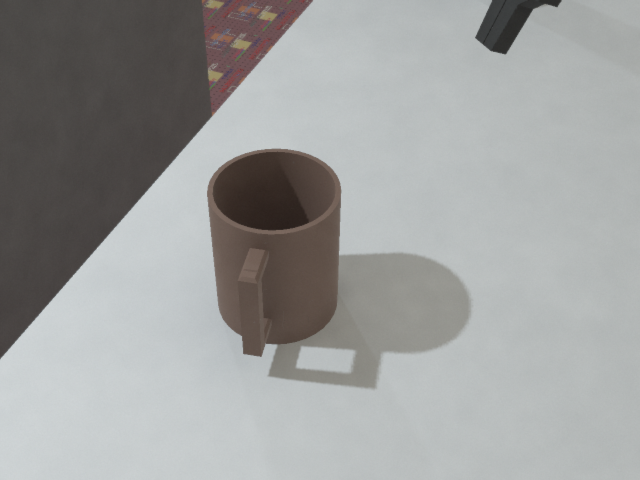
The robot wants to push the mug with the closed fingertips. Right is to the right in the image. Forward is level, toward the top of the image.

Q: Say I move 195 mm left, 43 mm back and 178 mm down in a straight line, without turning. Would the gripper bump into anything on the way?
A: Yes.
